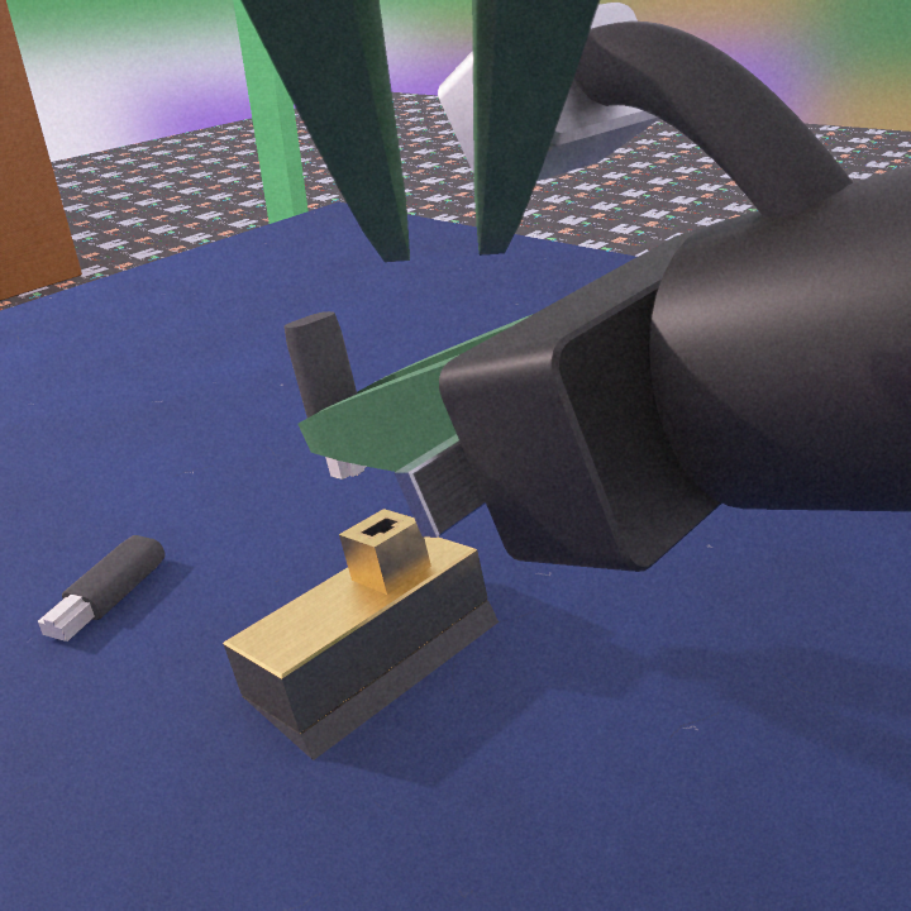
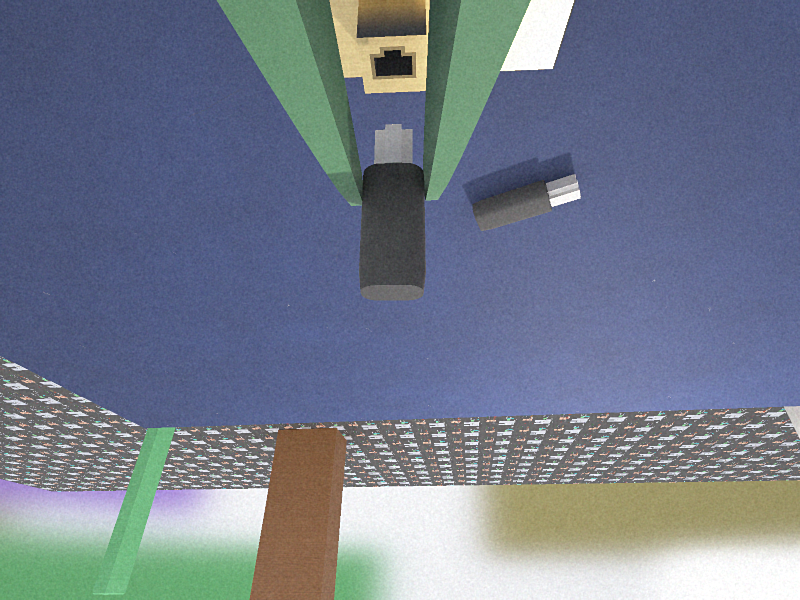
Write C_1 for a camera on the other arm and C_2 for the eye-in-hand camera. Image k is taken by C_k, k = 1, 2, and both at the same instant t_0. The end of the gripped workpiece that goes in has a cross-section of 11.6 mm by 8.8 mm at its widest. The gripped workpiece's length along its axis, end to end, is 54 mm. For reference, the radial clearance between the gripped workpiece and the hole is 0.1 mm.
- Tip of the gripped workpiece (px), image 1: (349, 471)
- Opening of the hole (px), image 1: (379, 527)
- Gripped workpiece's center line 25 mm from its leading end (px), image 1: (331, 404)
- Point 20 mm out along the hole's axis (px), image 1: (365, 475)
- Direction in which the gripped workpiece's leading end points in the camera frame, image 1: [0.20, 0.91, 0.36]
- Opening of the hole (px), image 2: (393, 66)
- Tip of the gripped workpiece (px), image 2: (394, 136)
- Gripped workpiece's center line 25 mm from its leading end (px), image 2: (393, 202)
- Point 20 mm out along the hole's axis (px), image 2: (393, 114)
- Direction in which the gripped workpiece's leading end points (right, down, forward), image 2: [0.01, -0.93, 0.37]
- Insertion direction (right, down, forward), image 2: [0.00, -0.93, 0.37]
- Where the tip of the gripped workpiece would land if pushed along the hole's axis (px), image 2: (394, 90)
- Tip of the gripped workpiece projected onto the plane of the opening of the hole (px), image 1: (363, 521)

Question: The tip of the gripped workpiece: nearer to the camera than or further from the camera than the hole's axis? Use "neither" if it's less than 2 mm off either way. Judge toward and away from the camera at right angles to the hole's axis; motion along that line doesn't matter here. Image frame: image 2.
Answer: Further

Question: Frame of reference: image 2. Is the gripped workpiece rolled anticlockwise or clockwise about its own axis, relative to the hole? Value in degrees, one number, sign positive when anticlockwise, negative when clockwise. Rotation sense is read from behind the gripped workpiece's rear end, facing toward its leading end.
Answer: -0.8
